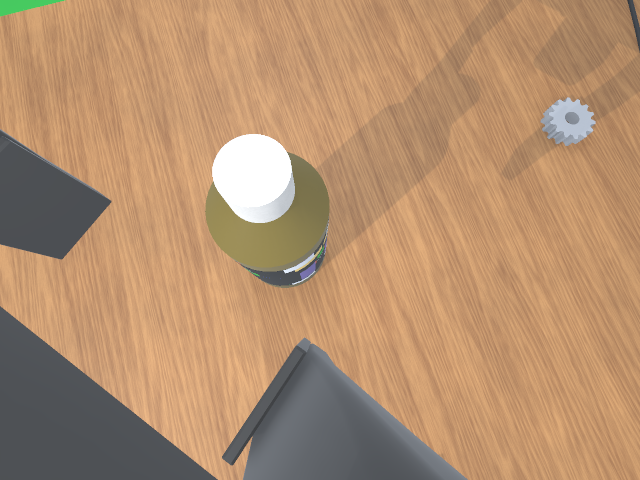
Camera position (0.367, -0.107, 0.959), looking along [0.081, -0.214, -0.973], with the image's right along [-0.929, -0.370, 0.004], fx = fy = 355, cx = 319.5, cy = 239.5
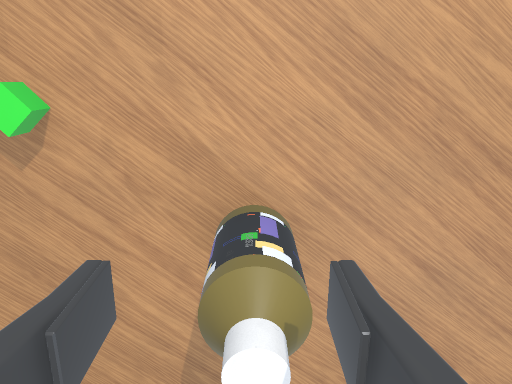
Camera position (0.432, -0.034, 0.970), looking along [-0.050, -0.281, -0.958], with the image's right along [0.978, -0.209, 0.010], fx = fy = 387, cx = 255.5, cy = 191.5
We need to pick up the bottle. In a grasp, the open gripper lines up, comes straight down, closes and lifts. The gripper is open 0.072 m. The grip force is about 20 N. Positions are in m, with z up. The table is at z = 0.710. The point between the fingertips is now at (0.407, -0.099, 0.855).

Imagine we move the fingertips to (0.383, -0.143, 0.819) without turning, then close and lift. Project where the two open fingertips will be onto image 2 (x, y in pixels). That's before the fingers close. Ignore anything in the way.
(119, 340) and (276, 340)

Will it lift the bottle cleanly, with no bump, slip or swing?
No

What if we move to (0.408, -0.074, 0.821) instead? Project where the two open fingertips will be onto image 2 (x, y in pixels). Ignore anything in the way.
(126, 189) and (305, 190)

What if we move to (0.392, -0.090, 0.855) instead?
(62, 274) and (280, 275)

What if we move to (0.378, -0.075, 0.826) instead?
(47, 211) and (231, 211)

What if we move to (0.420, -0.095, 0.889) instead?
(112, 336) and (401, 336)

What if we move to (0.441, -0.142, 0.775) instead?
(243, 269) and (371, 269)

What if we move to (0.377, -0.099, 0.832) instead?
(60, 273) and (242, 273)
